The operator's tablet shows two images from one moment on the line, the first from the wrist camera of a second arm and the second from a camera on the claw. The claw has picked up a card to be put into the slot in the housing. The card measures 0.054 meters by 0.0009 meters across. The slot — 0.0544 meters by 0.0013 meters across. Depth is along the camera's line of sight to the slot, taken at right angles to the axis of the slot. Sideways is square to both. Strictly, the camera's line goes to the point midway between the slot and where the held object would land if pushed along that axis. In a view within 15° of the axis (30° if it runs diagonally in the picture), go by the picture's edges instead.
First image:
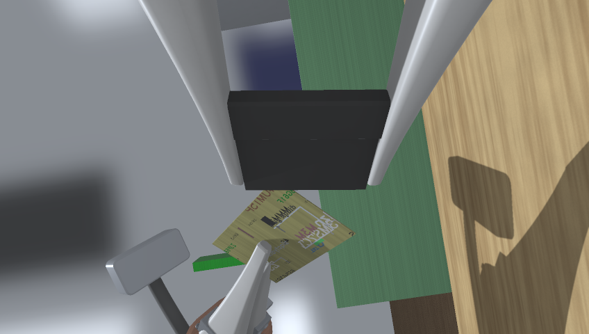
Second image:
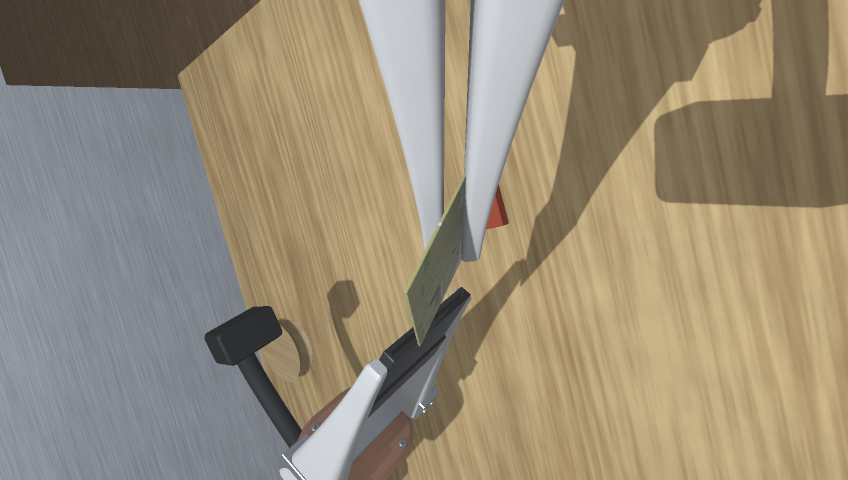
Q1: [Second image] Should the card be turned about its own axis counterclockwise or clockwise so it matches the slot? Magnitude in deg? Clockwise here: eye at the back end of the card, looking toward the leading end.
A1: 17.6° clockwise
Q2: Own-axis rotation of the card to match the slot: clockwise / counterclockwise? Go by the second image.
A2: Clockwise
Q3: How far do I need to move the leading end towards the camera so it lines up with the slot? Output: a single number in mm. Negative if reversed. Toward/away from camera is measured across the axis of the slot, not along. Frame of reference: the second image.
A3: 6.8
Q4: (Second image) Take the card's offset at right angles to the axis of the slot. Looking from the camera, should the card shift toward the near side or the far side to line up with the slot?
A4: Near side
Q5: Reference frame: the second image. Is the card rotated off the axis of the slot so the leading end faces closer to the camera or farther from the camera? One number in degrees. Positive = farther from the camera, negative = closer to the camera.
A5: 32.6
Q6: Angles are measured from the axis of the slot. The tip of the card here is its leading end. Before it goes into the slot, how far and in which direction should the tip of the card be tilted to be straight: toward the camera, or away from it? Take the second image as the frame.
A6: 32.6° toward the camera
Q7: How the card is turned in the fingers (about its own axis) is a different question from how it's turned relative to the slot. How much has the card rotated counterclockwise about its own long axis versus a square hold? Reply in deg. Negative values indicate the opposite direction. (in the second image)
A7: -25.8
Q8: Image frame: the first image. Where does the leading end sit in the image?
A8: (316, 206)
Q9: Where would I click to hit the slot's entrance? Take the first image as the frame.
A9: (305, 185)
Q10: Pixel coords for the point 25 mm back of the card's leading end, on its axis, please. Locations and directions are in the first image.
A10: (291, 226)
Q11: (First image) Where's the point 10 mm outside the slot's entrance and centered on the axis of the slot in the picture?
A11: (305, 197)
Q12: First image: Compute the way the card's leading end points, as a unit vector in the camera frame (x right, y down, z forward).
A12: [0.54, -0.54, -0.64]
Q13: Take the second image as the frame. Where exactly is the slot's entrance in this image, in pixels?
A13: (431, 320)
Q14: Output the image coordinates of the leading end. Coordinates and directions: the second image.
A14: (446, 289)
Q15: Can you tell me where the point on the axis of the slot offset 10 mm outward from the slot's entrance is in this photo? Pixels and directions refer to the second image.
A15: (439, 306)
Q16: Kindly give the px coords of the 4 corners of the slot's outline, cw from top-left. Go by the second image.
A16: (393, 351), (461, 292), (463, 294), (395, 353)
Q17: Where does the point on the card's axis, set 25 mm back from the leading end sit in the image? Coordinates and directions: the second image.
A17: (447, 272)
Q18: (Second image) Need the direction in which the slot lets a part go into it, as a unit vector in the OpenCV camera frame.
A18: [-0.34, 0.69, 0.64]
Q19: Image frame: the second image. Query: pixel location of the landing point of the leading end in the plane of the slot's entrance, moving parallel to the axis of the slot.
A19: (434, 308)
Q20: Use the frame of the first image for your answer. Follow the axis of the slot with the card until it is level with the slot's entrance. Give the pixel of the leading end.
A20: (318, 190)
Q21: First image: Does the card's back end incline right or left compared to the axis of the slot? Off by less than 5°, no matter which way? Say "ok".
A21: Left
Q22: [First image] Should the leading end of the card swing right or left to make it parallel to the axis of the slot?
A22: Left
